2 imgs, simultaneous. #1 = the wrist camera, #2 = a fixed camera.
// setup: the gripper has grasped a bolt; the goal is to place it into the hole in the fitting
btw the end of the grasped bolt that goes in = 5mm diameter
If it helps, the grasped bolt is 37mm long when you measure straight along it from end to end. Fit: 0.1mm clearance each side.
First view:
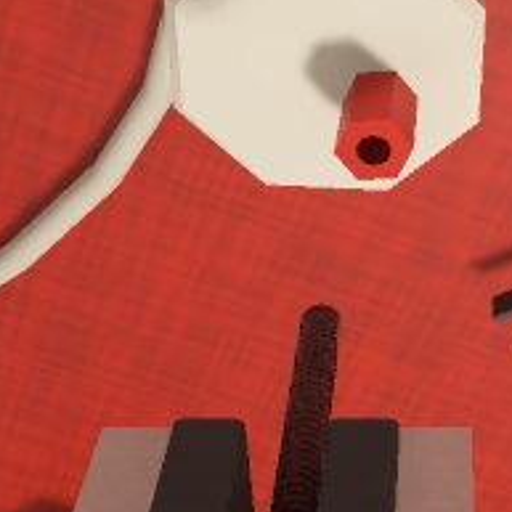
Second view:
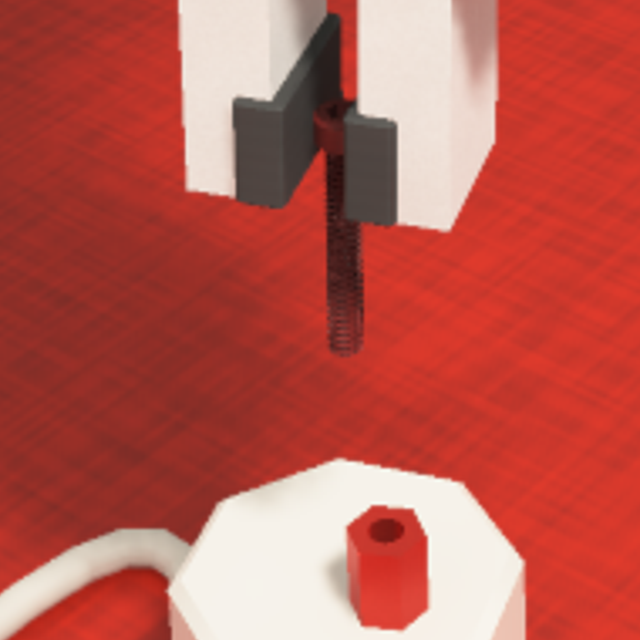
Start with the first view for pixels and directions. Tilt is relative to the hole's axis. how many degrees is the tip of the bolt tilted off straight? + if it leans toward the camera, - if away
-2°

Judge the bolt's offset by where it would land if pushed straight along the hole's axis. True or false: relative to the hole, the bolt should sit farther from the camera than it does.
False

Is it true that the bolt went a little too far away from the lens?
Yes

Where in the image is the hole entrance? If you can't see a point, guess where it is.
(373, 150)

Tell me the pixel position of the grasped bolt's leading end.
(321, 318)

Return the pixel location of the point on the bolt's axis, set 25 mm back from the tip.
(298, 479)

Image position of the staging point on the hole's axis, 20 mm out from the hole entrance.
(361, 237)

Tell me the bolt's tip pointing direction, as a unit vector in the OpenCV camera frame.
[0.00, -0.46, 0.89]

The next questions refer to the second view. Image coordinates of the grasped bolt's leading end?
(345, 346)

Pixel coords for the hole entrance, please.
(385, 530)

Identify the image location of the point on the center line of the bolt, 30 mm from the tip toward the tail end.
(343, 159)

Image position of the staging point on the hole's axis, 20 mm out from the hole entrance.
(380, 420)

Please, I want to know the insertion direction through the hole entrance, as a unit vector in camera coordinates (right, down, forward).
[0.01, 0.86, 0.50]

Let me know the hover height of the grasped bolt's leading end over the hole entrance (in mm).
33.4 mm

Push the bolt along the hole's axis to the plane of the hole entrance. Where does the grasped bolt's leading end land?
(356, 535)

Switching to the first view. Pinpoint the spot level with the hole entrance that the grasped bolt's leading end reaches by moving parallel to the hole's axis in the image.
(348, 160)
